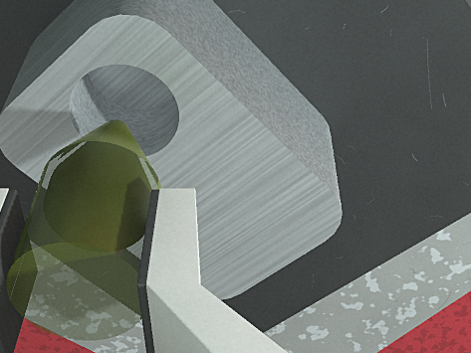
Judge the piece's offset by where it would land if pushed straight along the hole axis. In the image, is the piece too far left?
Yes
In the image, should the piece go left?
No
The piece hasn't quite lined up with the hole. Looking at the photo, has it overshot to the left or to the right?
It has overshot to the left.
